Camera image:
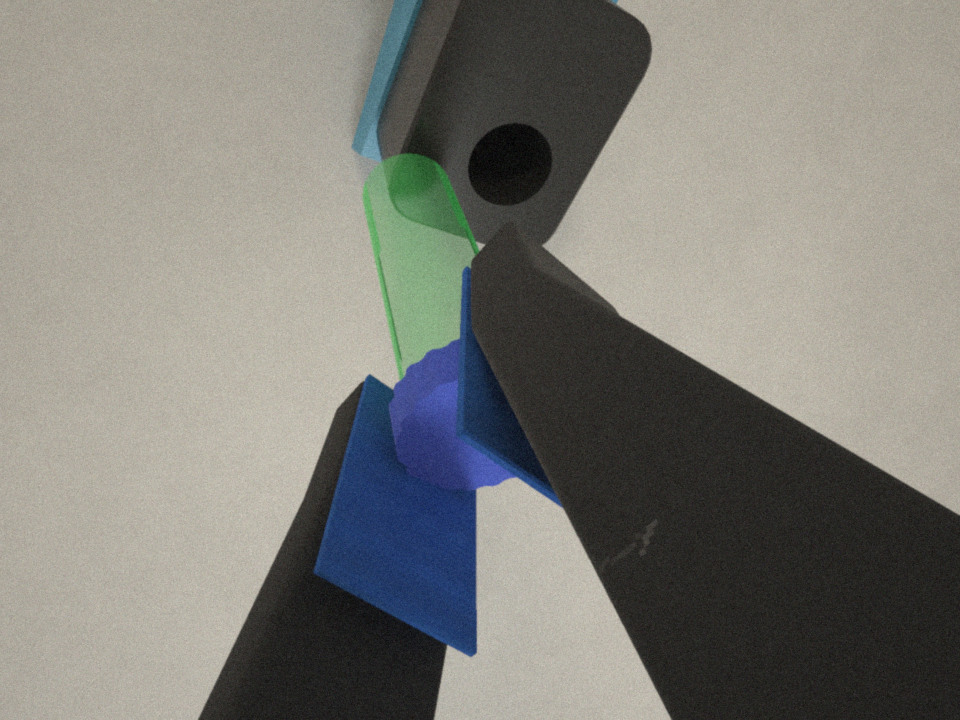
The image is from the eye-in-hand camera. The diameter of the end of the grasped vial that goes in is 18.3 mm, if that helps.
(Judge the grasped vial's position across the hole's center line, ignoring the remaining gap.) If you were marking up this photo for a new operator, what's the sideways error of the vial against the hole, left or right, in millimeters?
Left, 23 mm
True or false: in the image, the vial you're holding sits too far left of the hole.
True
